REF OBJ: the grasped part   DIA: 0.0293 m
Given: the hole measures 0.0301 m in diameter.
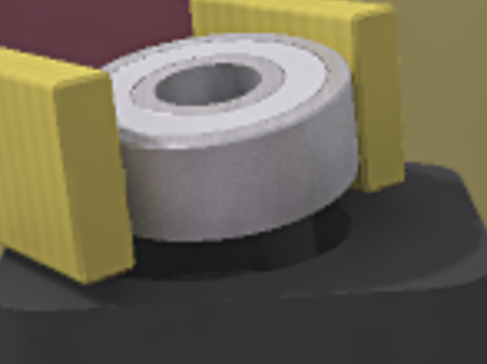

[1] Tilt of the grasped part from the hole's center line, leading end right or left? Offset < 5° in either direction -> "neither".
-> neither
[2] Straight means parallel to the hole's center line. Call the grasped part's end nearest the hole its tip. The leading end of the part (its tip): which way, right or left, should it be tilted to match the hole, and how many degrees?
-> Left, 4°
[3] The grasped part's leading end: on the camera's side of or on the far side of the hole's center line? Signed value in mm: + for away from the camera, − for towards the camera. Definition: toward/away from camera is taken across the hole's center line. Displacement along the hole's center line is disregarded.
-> -2.8
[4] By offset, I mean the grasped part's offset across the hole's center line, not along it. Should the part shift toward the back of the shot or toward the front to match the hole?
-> Toward the back
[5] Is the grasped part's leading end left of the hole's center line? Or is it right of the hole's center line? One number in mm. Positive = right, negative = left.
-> +1.7
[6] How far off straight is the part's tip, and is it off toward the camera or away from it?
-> 10°, away from the camera
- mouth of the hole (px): (209, 230)
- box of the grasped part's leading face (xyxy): [84, 116, 358, 240]
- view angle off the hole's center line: 72°
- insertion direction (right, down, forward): [0.06, 0.94, 0.33]
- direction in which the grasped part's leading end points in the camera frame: [0.12, 0.87, 0.48]
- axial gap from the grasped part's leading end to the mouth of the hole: 7.1 mm
